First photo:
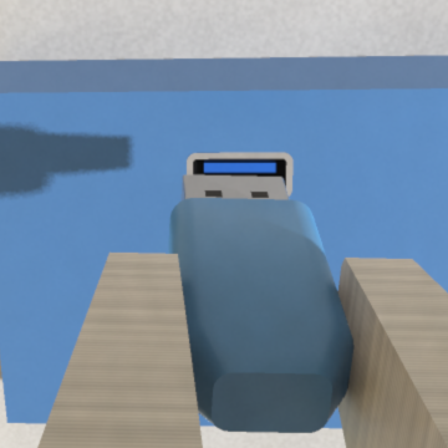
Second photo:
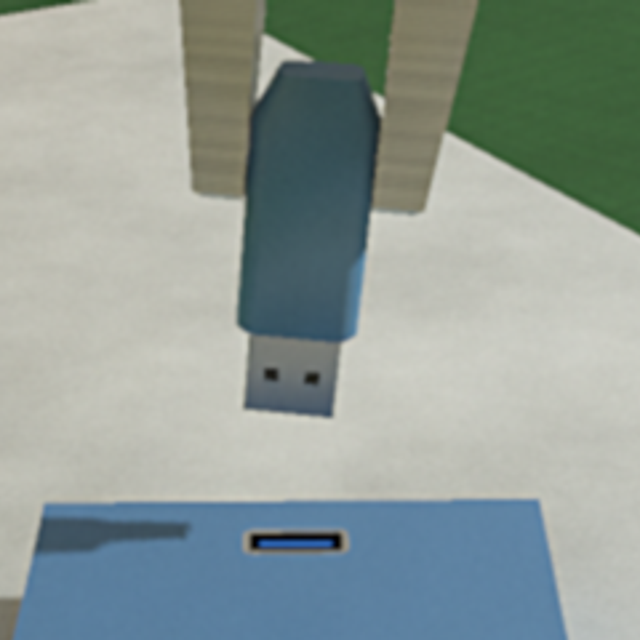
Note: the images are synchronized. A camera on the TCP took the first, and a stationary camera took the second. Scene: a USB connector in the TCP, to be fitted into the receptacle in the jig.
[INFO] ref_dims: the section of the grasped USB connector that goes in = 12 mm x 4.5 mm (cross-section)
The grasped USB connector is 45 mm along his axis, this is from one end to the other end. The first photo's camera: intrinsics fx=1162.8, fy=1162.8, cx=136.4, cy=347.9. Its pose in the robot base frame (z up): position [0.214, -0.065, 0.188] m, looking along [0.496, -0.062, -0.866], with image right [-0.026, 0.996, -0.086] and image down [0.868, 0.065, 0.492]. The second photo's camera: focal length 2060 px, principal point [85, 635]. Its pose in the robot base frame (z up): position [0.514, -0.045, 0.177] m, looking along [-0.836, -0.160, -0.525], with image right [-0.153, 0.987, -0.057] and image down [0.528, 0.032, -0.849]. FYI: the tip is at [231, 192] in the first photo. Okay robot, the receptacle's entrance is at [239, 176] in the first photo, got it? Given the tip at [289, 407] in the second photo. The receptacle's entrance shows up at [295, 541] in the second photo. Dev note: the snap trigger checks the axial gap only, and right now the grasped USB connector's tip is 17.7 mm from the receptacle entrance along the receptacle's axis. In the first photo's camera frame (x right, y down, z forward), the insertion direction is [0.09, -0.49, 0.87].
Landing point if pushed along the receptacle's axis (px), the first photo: [233, 142]
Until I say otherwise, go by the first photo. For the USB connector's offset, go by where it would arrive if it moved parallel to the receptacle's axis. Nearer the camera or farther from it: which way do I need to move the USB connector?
Farther from it.
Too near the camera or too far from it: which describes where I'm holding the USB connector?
Too near the camera.
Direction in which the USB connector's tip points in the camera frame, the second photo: [-0.03, 0.83, 0.55]
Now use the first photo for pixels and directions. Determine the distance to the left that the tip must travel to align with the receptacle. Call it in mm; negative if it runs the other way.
-0.9
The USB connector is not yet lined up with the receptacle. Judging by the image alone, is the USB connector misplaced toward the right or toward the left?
Toward the left
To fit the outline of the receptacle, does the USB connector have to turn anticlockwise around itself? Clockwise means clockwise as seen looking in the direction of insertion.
Yes
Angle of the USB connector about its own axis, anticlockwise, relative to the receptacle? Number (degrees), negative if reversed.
-4
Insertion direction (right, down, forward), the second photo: [0.06, 0.85, 0.53]
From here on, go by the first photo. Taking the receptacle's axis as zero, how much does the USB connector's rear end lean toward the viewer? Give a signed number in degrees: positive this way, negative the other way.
-1
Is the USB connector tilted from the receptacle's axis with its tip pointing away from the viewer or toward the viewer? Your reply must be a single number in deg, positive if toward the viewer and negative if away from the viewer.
1
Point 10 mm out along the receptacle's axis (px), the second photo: [295, 475]
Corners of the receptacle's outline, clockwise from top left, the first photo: [192, 158], [286, 158], [285, 193], [193, 193]
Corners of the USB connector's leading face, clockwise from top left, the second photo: [245, 395], [335, 404], [333, 419], [242, 410]
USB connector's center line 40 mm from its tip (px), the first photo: [265, 370]
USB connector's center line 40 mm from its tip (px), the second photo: [317, 113]
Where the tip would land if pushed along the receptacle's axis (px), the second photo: [289, 524]
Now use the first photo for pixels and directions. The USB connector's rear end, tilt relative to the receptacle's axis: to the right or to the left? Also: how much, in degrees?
Right, 5°
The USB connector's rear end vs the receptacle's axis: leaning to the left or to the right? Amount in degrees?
Right, 5°
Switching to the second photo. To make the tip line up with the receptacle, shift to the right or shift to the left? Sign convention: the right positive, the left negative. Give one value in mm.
0.8
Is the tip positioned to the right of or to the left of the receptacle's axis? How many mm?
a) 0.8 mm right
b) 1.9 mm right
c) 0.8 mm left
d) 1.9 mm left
c
